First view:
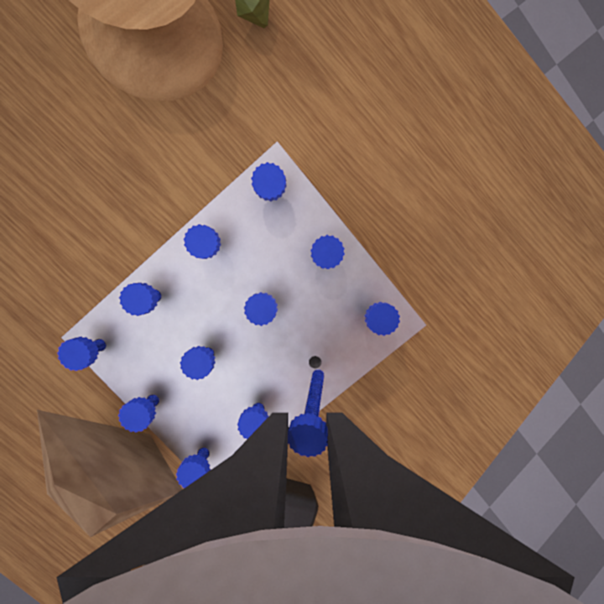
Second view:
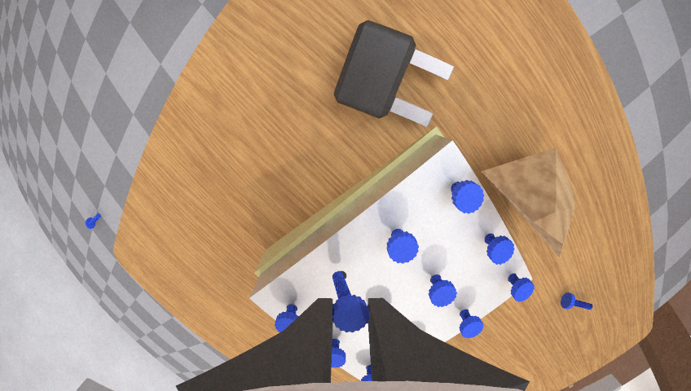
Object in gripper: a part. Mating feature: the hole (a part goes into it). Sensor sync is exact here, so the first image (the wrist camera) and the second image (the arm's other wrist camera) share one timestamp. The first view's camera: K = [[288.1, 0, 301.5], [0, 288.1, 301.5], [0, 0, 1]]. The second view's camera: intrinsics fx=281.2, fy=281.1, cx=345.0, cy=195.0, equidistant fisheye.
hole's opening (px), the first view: (315, 362)
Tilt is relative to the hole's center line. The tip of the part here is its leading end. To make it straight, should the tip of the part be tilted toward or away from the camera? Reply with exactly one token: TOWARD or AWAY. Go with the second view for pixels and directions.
TOWARD
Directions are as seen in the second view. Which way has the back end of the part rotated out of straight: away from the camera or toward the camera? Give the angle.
Toward the camera, 12.3°
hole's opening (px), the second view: (340, 275)
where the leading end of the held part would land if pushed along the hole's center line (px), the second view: (338, 269)
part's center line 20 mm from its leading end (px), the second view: (344, 297)
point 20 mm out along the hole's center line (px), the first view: (317, 381)
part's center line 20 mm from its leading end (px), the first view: (312, 407)
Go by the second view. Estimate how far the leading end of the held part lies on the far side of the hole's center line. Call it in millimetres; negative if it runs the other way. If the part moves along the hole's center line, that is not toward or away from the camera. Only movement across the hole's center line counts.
-3.2
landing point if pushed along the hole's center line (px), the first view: (317, 369)
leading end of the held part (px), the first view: (318, 374)
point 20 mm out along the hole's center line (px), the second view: (339, 304)
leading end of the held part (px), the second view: (337, 276)
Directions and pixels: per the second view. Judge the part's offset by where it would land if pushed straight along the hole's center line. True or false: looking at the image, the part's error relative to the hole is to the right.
False
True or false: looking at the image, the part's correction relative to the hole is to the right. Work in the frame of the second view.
True
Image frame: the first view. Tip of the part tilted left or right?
Right
